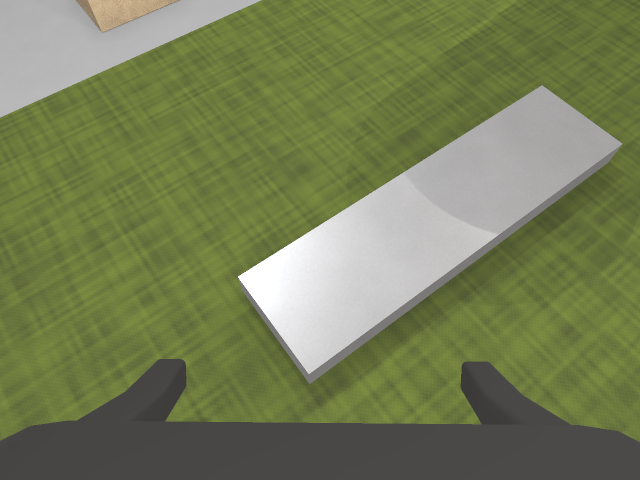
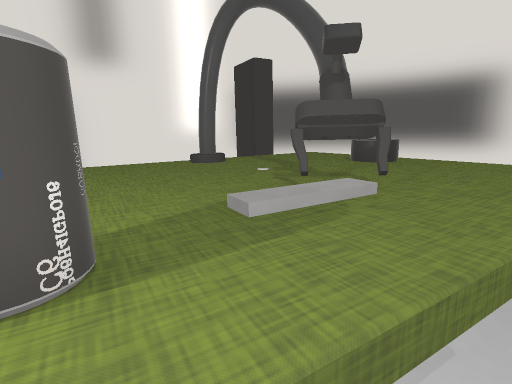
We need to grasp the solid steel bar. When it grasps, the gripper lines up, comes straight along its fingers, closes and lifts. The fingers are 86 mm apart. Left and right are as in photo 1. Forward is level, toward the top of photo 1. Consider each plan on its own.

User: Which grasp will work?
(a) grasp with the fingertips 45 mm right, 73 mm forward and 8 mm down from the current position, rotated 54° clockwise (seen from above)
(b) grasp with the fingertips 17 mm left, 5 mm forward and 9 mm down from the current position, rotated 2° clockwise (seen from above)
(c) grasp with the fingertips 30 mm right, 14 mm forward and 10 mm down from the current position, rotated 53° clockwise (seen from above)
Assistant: (a)
